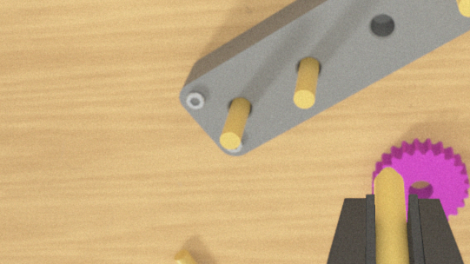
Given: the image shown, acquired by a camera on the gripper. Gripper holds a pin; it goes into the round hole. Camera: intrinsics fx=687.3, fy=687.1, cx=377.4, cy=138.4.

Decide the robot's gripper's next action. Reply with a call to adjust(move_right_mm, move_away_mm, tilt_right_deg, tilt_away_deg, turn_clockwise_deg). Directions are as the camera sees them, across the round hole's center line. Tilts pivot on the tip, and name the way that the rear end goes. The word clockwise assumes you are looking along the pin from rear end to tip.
adjust(0.2, 0.3, 0, -1, 0)
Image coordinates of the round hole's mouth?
x=382, y=26
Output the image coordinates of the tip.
x=388, y=172
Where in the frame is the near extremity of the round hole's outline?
x=382, y=15
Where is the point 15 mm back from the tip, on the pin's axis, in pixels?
x=390, y=219
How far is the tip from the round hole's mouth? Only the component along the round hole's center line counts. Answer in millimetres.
77 mm
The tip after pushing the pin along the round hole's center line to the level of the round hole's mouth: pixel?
x=381, y=25
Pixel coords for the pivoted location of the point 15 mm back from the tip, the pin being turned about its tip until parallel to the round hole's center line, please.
x=390, y=218
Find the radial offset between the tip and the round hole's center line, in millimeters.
0
